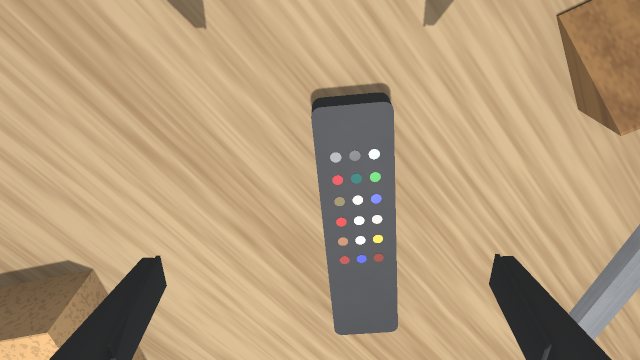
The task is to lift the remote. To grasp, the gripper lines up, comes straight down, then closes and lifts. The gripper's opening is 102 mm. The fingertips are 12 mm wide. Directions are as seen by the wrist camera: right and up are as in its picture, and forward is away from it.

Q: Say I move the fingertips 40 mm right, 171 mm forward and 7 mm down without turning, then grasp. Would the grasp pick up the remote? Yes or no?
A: Yes
